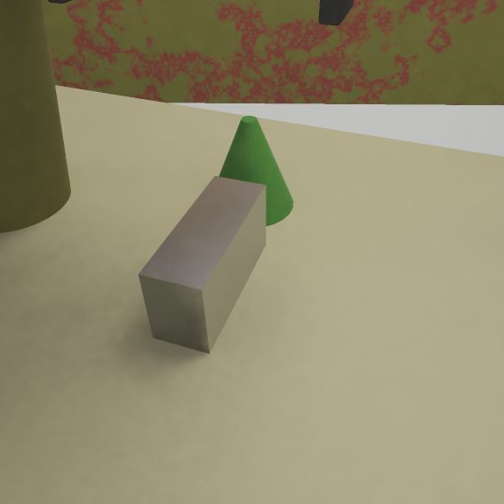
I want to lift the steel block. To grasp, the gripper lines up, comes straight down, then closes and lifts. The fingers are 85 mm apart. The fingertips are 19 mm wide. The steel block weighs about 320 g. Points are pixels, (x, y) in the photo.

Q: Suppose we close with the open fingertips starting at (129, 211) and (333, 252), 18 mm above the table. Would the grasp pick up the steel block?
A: Yes.
